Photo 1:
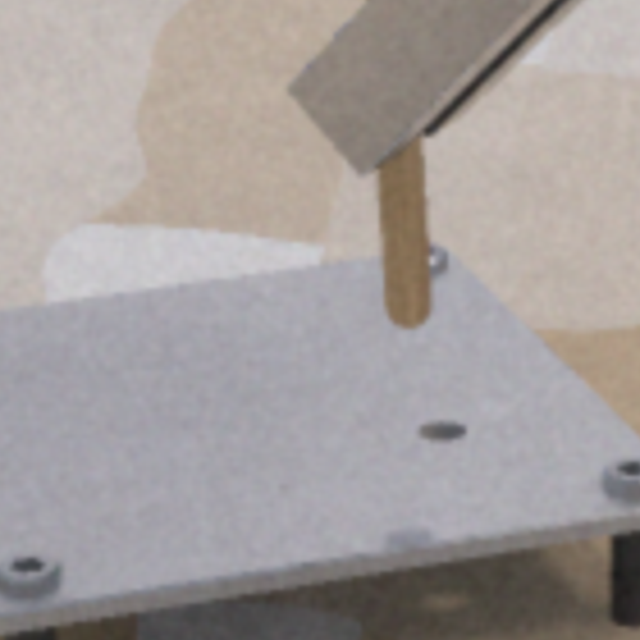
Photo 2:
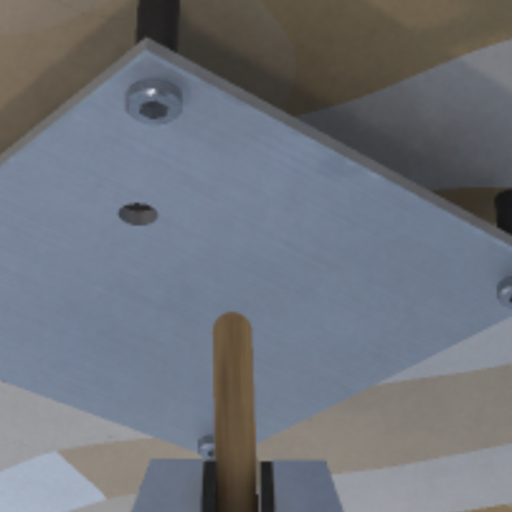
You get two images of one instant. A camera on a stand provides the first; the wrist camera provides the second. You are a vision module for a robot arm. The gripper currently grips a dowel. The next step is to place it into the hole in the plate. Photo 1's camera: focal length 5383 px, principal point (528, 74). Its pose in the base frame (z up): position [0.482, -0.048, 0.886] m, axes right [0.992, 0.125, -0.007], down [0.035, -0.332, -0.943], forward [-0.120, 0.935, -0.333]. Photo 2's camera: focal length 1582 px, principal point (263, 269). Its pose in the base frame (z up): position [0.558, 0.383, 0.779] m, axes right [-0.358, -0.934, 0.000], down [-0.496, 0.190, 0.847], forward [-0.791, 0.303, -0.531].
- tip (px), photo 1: (409, 326)
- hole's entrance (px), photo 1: (441, 431)
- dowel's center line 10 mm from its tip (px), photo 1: (404, 234)
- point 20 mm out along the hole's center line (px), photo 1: (439, 250)
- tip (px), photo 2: (231, 314)
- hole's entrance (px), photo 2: (138, 214)
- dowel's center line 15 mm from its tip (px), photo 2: (234, 428)
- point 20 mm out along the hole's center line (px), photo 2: (131, 352)
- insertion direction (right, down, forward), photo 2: [0.00, -0.85, 0.53]
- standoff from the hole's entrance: 17 mm
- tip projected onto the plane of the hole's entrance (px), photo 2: (233, 199)
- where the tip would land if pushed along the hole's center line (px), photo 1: (412, 479)

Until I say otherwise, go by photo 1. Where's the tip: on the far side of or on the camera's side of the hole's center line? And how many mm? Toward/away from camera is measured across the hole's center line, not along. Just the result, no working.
12 mm to the camera's side

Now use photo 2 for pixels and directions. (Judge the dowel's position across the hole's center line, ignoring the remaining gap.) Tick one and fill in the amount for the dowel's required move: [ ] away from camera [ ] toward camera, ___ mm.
Away from camera, 4 mm

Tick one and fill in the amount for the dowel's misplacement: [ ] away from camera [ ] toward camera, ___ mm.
Toward camera, 4 mm
